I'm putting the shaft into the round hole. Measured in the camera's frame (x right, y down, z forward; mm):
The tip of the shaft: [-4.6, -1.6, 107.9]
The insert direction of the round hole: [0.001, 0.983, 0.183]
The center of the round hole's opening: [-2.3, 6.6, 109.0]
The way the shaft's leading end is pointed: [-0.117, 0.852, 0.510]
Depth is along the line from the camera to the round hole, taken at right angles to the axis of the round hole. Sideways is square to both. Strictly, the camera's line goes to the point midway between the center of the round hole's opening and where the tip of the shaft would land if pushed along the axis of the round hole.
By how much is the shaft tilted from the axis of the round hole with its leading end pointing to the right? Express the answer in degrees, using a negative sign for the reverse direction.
-6
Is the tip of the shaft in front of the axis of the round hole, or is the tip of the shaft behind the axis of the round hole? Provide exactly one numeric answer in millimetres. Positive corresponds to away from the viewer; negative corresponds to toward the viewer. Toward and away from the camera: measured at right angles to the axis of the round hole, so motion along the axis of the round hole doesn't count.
+0.4
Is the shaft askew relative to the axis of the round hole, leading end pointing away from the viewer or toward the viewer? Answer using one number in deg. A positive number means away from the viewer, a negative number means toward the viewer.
+21
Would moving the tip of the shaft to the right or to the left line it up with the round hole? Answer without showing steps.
Right
